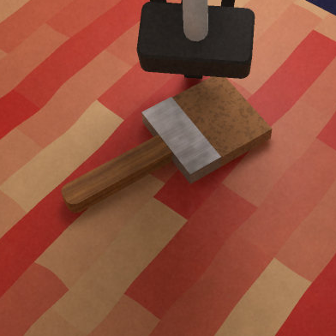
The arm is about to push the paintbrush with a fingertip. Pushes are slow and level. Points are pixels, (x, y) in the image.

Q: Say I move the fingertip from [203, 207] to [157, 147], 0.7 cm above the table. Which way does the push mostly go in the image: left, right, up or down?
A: up

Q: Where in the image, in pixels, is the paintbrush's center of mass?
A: [179, 140]

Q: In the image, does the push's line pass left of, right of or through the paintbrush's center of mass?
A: Left of it

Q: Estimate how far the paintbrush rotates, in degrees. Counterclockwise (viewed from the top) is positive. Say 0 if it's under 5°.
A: -22
